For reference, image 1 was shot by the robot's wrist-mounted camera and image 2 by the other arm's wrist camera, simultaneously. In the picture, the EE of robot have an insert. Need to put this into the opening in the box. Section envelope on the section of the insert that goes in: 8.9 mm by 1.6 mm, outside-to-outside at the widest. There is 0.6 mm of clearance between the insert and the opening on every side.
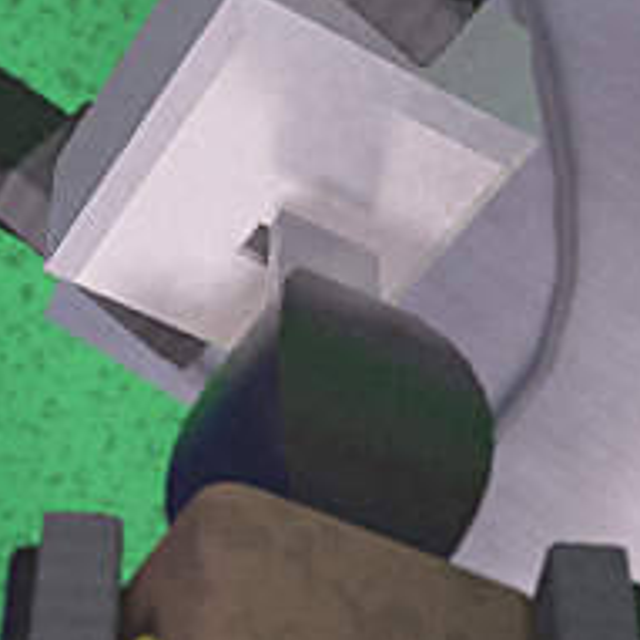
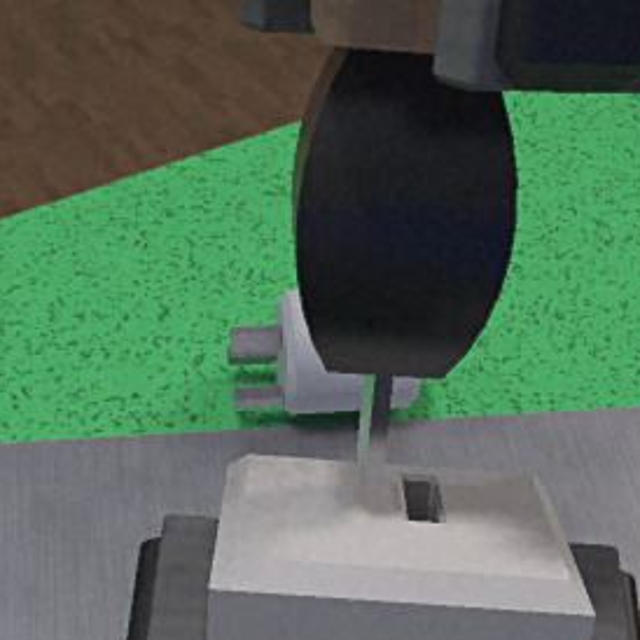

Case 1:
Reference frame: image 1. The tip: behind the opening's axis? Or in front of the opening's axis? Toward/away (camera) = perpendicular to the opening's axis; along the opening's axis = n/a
in front
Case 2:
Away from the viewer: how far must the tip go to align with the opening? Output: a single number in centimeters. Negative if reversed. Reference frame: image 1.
0.5
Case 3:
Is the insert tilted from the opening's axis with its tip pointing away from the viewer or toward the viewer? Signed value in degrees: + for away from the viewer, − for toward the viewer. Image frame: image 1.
0.0
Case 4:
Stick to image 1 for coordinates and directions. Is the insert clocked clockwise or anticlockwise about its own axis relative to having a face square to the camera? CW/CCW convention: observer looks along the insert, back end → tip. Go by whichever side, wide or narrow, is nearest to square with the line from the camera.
clockwise
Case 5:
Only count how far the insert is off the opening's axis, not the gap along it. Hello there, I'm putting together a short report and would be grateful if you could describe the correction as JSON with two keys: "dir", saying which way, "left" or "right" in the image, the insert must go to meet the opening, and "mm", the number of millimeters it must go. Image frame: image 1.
{"dir": "left", "mm": 1}
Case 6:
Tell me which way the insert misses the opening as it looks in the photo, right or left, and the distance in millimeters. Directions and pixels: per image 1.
Right, 1 millimeter
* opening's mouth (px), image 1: [306, 264]
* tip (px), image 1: [324, 236]
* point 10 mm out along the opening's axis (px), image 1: [305, 352]
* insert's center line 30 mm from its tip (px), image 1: [326, 533]
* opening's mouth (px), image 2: [420, 497]
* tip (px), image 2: [368, 473]
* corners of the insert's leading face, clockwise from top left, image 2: [357, 455], [373, 456], [380, 492], [363, 491]
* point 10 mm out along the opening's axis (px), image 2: [434, 392]
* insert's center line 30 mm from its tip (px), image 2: [405, 119]
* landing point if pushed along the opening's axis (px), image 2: [365, 499]
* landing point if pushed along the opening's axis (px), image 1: [324, 214]
